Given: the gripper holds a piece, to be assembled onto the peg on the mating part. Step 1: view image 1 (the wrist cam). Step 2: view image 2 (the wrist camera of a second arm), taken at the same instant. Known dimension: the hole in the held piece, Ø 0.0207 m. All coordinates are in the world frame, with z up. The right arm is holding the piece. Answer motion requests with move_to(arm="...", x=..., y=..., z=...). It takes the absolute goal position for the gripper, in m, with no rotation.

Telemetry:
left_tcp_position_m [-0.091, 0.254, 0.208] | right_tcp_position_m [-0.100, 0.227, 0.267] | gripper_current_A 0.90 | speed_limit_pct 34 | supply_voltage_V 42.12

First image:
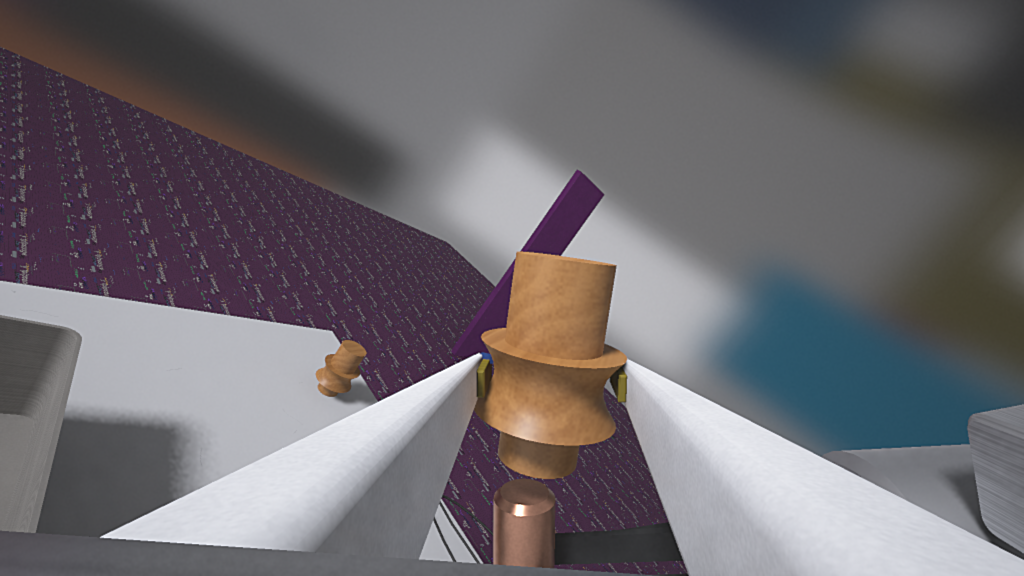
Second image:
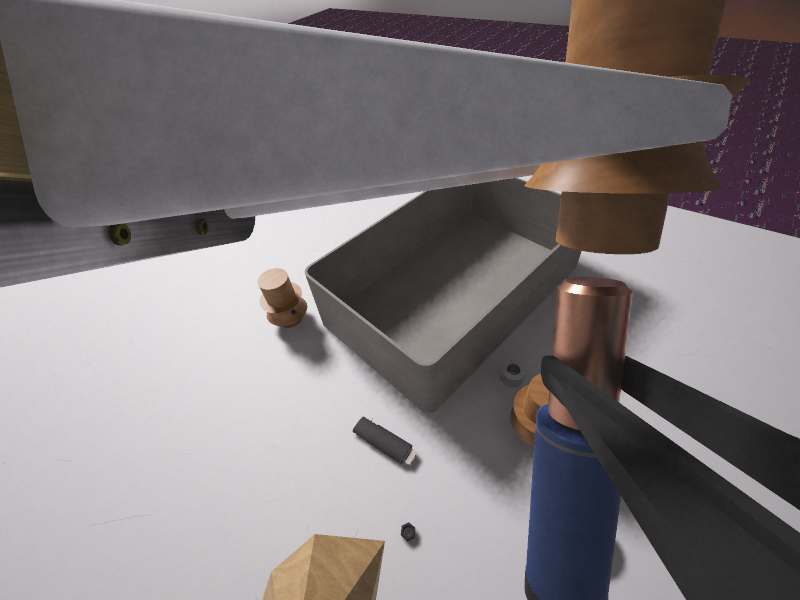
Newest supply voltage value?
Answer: 42.12 V

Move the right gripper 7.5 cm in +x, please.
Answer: move_to(arm="right", x=-0.025, y=0.227, z=0.267)
